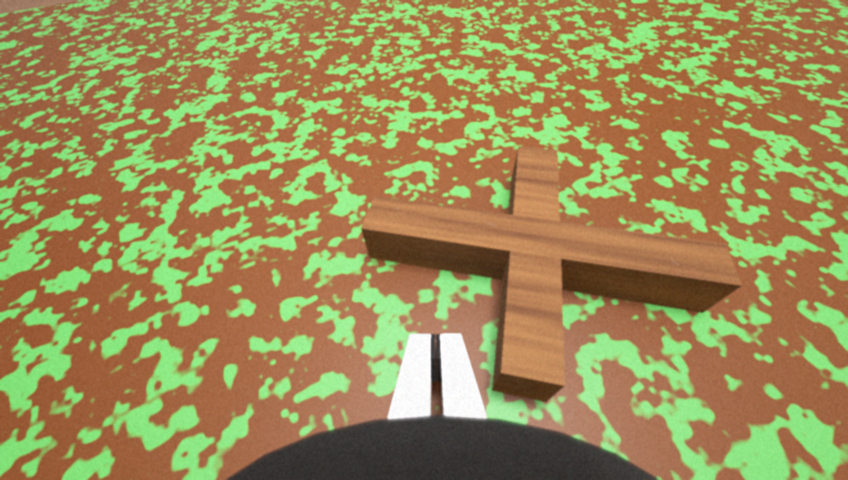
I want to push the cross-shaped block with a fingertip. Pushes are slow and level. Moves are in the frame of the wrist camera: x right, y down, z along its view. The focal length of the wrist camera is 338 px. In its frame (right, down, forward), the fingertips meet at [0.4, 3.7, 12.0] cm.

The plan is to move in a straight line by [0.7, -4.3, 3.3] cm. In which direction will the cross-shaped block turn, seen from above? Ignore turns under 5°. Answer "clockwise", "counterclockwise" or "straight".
clockwise

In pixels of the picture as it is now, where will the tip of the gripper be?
[448, 227]

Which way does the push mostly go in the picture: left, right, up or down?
up

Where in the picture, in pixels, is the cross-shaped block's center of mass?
[529, 251]
